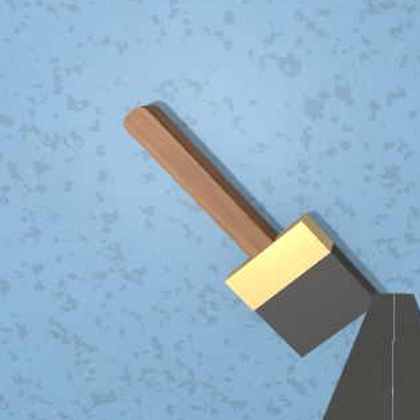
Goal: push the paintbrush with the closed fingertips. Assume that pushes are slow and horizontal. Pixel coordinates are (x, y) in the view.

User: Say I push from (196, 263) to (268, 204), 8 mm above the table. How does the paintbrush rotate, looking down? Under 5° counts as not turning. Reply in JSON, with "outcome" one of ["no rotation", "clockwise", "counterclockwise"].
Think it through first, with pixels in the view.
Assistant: In the view, it goes mostly right.
The center of mass is at (270, 252).
The push's line passes above the center of mass.
Pushing right, above the center of mass, turns it clockwise.
Answer: {"outcome": "clockwise"}
